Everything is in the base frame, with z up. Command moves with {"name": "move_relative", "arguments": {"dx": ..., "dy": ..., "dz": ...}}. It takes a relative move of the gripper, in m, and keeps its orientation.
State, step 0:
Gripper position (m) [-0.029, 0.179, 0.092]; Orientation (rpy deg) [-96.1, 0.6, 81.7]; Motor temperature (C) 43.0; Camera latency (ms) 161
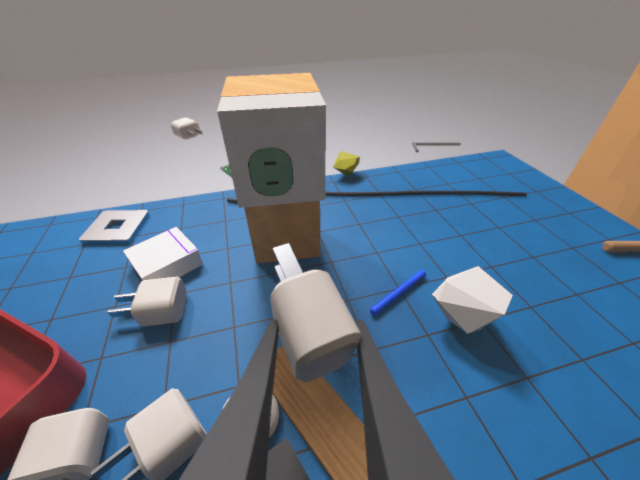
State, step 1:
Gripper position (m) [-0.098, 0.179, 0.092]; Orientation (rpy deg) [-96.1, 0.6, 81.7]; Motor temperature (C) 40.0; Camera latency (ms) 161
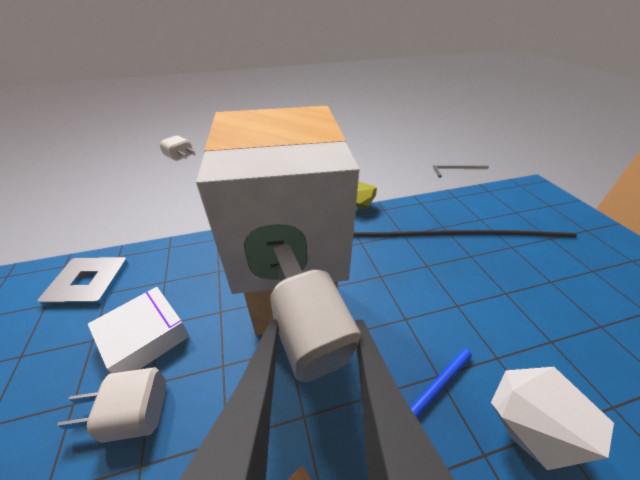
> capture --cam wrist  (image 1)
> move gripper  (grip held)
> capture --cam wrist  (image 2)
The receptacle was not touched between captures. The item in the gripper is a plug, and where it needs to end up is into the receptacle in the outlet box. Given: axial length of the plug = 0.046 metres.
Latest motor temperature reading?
40.0 C
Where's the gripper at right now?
[-0.098, 0.179, 0.092]
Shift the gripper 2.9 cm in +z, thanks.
{"name": "move_relative", "arguments": {"dx": 0.000, "dy": 0.000, "dz": 0.029}}
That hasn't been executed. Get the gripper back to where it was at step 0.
{"name": "move_relative", "arguments": {"dx": 0.069, "dy": 0.000, "dz": 0.000}}
